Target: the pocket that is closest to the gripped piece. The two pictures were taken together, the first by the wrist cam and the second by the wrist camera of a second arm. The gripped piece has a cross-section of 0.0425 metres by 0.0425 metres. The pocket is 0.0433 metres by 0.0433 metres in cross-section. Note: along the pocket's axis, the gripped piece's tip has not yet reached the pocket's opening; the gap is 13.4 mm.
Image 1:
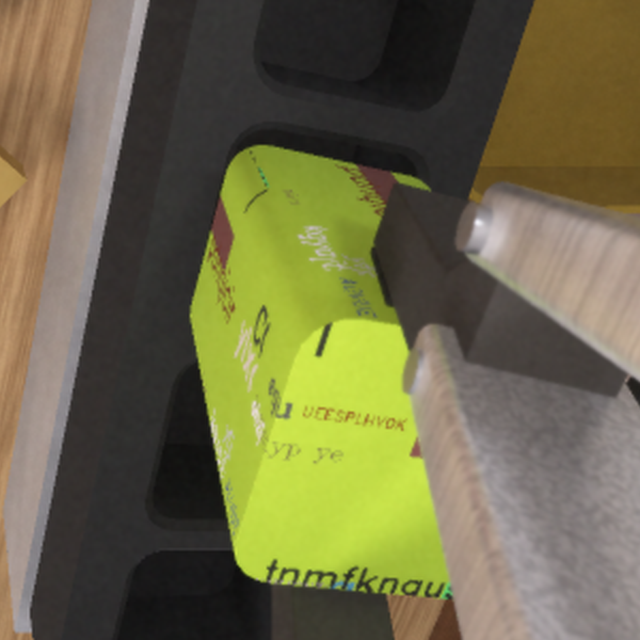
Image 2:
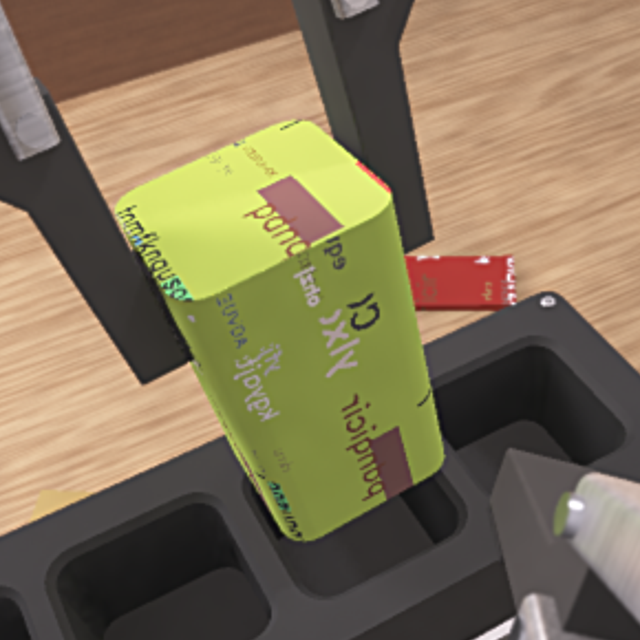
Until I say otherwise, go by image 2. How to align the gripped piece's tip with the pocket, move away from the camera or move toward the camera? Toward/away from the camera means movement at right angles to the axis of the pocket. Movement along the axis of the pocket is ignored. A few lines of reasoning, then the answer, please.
Image 2: tip at x=335, y=450, pocket at x=352, y=497
Image 1: tip at x=310, y=260, pocket at x=313, y=240
Let g be the gap along the axis, d the offset away from image 2's camera, and s the offset to the right in image 2
s ≈ -2.2 mm
In image 2 it looks 12.0 mm out along the axis: 0.56 g + 0.83 d + 0.01 s = 12.0
In image 1 it looks 2.3 mm out along the axis: 0.49 g - 0.85 d - 0.17 s = 2.3
Solving: g = 13.4 mm, d = 5.5 mm
So: toward
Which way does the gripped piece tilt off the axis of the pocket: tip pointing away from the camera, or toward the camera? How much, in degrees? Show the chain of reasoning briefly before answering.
If it were straight, the gripped piece would be seen about 38° from end-on
It's seen about 44° from end-on
Its back end leans 44 - 38 = 6° away from the camera, so its tip points toward the camera
So: toward, 6°
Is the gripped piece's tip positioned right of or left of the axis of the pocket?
left
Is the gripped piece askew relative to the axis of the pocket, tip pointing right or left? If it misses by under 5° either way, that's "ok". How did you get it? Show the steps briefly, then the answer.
Tip at x=335, y=450
50 mm back along its center line: x=276, y=284
If it were straight, that would be at x=309, y=294
The difference has a component of 31.7 px left
At about 5.14 px/mm, that's 31.7 / 5.14 = 6.2 mm
Its back end leans asin(6.2 / 50) = 7° that way, so its tip points right
So: right
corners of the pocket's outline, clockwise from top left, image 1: x=244, y=124, x=430, y=160, x=373, y=340, x=196, y=321
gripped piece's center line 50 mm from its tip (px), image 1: x=378, y=398
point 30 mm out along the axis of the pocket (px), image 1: x=370, y=296
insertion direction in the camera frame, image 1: [-0.30, -0.40, 0.87]
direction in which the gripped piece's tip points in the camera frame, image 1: [-0.15, -0.45, 0.88]
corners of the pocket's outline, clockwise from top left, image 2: x=240, y=474, x=384, y=407, x=470, y=522, x=315, y=603
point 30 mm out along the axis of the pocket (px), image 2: x=341, y=423
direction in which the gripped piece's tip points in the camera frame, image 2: [0.18, 0.60, 0.78]
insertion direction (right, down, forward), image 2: [0.04, 0.55, 0.84]
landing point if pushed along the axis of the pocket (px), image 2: x=341, y=481
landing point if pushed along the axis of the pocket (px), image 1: x=288, y=238
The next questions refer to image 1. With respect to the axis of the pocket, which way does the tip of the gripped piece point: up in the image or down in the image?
up
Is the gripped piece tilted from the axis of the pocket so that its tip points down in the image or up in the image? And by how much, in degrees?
up, 3°
